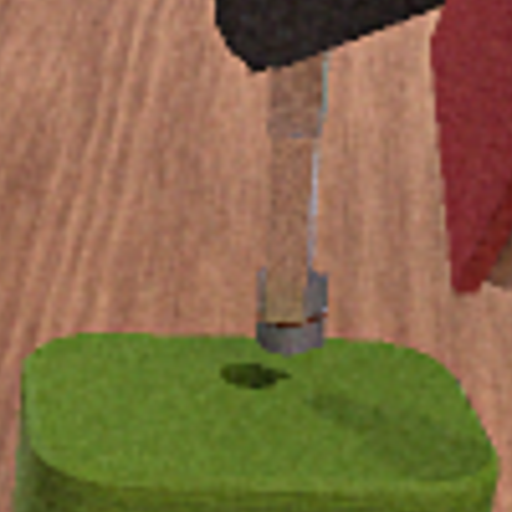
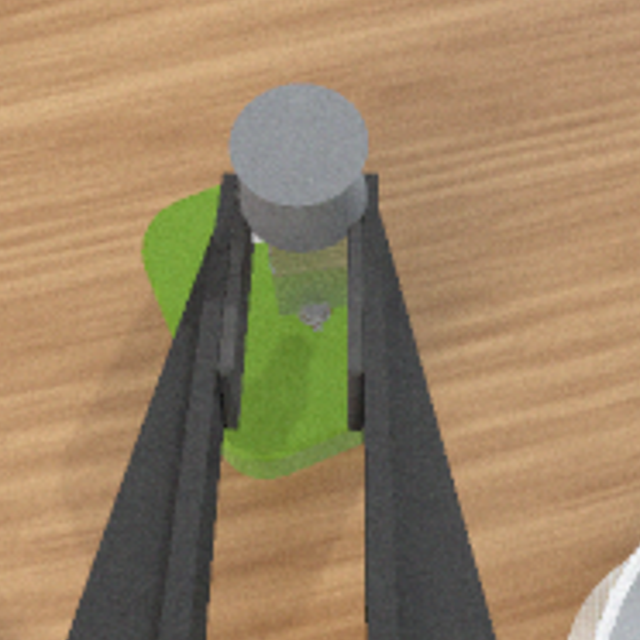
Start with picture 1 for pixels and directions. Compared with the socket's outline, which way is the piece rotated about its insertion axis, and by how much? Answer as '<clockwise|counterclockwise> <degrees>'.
clockwise 14

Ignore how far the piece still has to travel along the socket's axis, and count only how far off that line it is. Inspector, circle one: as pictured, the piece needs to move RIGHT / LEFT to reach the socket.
Left

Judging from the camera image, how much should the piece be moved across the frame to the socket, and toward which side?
3.4 mm toward the left

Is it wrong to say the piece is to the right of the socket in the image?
No

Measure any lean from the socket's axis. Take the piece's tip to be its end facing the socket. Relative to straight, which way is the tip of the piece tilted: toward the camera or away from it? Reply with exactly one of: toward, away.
away

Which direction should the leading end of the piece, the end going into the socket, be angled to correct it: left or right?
left

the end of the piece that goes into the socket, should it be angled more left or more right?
left

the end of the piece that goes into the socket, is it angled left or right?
right
